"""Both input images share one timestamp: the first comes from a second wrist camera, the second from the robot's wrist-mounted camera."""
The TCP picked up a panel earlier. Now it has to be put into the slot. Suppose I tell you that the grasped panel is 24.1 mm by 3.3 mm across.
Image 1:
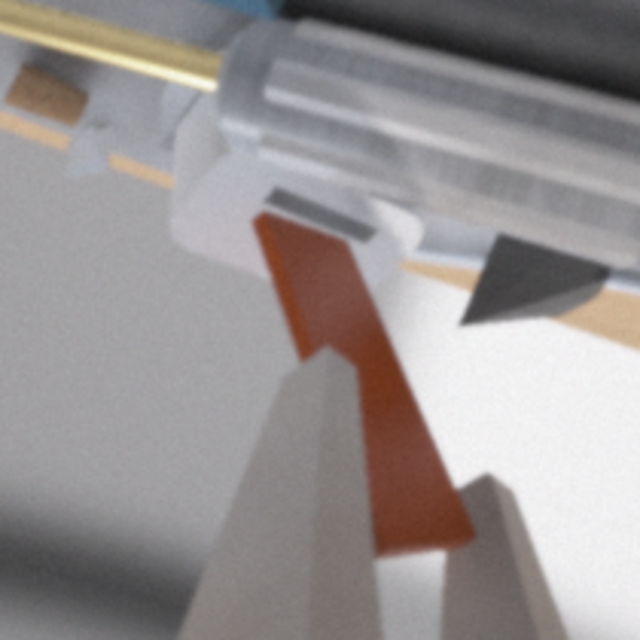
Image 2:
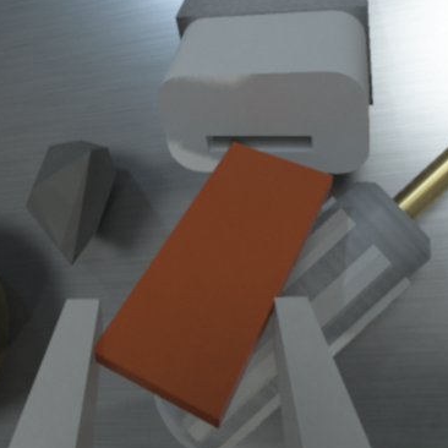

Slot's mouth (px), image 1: [323, 216]
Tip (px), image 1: [301, 230]
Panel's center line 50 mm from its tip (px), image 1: [406, 493]
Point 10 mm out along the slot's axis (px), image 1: [329, 253]
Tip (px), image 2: [281, 162]
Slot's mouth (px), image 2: [258, 143]
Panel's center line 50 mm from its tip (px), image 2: [175, 348]
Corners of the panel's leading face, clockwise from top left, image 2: [233, 141], [333, 174], [331, 185], [233, 151]
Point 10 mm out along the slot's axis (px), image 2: [252, 172]
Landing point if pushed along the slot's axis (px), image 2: [284, 144]
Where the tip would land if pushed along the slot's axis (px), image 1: [298, 205]
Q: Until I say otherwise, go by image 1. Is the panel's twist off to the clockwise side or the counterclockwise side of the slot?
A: clockwise
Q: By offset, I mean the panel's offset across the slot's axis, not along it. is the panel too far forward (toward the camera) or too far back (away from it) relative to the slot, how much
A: too far forward, 4.1 mm
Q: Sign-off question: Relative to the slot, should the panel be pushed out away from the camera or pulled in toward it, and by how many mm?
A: Out away from the camera, 4.1 mm
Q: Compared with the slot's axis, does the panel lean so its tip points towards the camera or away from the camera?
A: Towards
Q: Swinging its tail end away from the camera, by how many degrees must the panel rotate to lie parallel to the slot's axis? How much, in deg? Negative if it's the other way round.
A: -10
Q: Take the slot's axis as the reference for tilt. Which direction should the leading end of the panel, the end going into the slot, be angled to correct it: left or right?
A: right
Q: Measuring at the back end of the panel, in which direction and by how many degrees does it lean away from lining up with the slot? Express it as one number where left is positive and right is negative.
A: -12°
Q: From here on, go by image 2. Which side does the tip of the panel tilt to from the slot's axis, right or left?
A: Right
